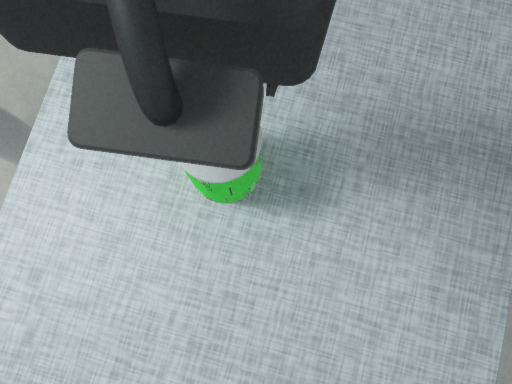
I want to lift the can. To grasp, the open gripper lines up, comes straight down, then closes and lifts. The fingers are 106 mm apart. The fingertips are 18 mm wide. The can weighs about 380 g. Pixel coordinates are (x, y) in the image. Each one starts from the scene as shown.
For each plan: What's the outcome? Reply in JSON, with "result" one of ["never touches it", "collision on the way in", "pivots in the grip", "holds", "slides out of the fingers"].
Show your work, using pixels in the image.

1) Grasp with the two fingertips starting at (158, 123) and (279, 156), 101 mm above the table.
Way in: clear.
The fingers overlap it by 9 mm from their tips.
Width at the pads: 73 mm
Once gripped, the pads press on it head-on.
Weight: about 380 g
Center of mass: (221, 155), 1 mm horizontally from the middle of where it's gripped
The pads can hold that.
Answer: {"result": "holds"}

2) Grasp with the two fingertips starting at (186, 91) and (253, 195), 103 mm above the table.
Way in: clear.
The fingers overlap it by 7 mm from their tips.
Width at the pads: 73 mm
Once gripped, the pads press on it head-on.
Weight: about 380 g
Center of mass: (221, 155), 0 mm horizontally from the middle of where it's gripped
The pads can hold that.
Answer: {"result": "holds"}
